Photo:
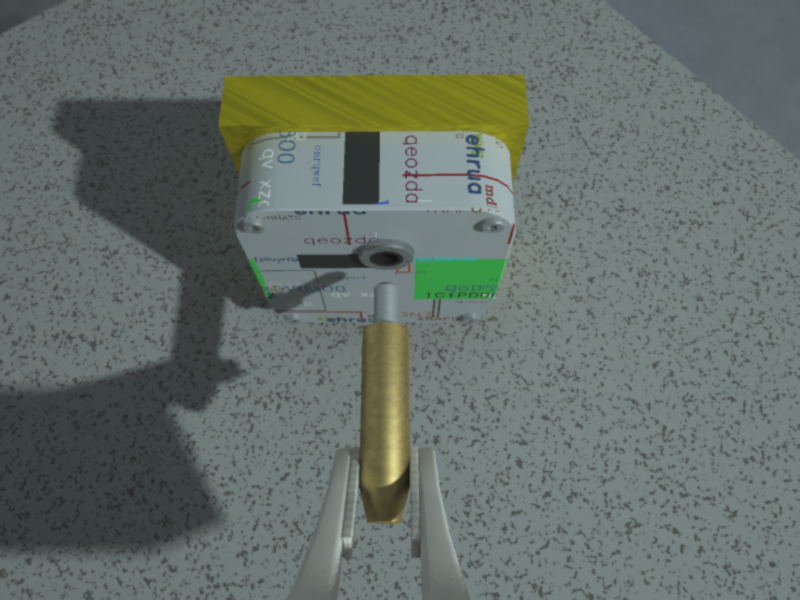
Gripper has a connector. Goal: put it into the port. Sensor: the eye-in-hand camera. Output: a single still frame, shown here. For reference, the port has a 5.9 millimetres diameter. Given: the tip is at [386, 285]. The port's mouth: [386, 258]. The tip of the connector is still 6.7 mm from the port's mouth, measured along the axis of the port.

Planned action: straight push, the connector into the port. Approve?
Yes. It's lined up and straight, so push it straight in.
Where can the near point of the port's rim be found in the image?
[386, 253]
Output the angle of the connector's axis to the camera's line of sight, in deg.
66°
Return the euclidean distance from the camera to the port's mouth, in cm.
15.7 cm
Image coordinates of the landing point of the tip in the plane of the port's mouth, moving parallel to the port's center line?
[386, 259]
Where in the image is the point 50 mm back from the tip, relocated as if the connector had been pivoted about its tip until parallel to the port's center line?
[384, 513]
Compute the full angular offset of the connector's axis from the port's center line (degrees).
0°
